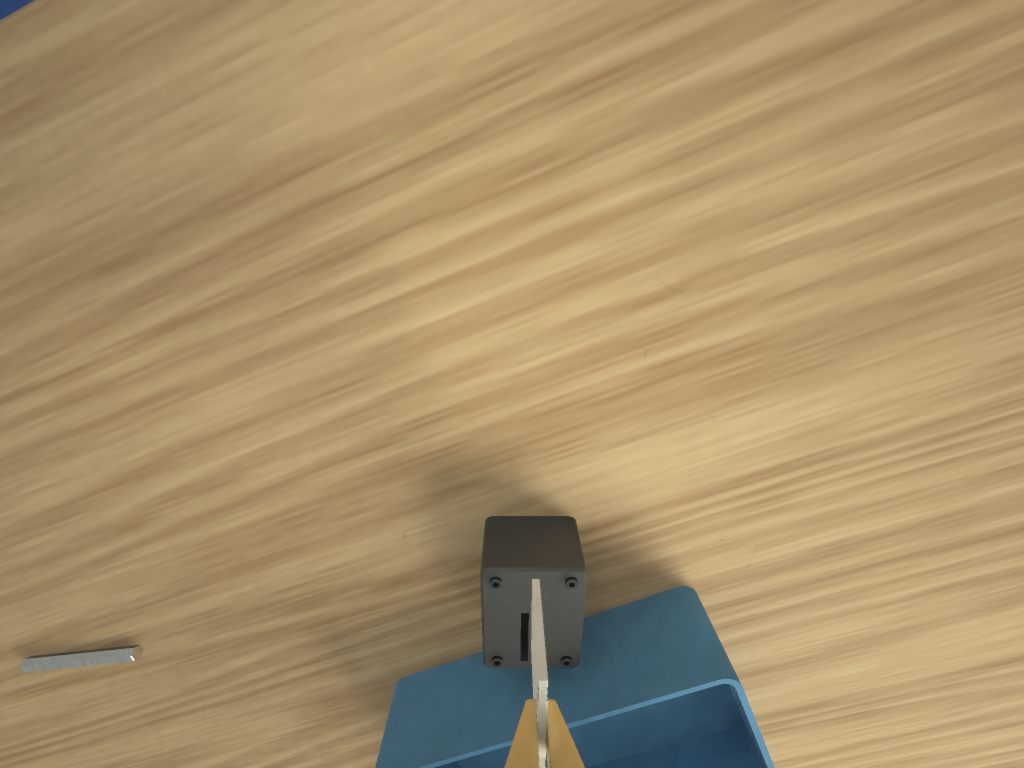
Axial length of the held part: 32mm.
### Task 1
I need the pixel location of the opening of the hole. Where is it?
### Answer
(524, 637)
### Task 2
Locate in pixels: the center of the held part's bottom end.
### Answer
(535, 615)
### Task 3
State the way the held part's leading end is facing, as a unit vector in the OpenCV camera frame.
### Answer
[0.01, -0.23, 0.97]
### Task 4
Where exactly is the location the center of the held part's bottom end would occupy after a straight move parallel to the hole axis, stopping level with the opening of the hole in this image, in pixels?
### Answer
(531, 553)
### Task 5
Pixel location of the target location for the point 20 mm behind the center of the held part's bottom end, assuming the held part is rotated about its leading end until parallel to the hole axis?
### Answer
(539, 685)
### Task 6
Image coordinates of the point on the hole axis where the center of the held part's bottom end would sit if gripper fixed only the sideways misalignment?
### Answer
(526, 705)
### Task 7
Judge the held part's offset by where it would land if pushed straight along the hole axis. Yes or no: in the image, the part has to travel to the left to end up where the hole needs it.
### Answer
Yes
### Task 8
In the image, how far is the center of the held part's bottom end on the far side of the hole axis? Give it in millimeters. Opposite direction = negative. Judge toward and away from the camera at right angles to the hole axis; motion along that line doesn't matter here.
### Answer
-39.3
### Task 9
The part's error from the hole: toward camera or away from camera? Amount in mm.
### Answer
Toward camera, 39.3 mm.
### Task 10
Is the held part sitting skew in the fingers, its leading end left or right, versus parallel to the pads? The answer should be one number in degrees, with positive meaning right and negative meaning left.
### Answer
+0.3
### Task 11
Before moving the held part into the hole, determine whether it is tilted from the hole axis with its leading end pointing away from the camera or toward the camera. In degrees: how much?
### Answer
8.0° away
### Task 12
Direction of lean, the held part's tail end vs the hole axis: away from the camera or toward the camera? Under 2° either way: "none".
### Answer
Toward
